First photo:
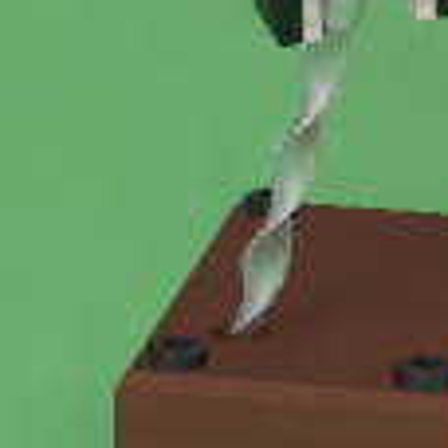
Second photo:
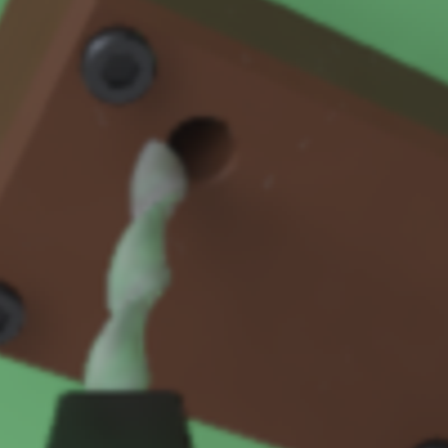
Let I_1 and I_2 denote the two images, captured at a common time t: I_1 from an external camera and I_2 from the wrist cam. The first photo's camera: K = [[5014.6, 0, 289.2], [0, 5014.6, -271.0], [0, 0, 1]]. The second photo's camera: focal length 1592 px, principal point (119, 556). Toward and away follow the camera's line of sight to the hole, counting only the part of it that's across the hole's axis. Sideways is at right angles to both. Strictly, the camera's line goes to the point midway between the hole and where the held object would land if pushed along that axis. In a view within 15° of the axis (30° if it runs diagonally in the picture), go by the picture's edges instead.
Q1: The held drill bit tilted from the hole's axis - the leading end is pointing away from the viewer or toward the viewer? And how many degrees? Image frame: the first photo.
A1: Away, 15 degrees
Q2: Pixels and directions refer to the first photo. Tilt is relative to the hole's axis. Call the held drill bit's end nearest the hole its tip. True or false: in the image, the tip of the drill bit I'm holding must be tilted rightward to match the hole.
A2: True
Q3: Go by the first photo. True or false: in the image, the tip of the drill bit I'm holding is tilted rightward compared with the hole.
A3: False
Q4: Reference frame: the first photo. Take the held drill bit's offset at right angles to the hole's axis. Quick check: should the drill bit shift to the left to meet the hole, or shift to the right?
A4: It should shift to the left.
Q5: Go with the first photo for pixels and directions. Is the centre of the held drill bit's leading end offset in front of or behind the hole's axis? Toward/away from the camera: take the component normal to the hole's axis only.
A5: In front
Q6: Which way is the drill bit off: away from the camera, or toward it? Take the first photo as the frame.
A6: toward
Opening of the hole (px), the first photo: (238, 330)
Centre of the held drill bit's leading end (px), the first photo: (246, 325)
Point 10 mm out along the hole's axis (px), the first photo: (240, 242)
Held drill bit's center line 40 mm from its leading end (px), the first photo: (336, 16)
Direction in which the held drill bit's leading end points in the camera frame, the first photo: [-0.24, 0.86, 0.45]
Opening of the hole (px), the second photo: (200, 151)
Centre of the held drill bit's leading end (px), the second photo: (166, 162)
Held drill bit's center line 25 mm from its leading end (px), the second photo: (125, 345)
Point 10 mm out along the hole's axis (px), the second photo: (224, 204)
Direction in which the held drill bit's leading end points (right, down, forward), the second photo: [0.15, -0.74, 0.65]
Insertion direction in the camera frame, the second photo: [-0.17, -0.65, 0.74]
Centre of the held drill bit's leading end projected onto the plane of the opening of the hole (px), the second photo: (162, 153)
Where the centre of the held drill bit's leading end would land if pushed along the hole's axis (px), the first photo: (246, 341)
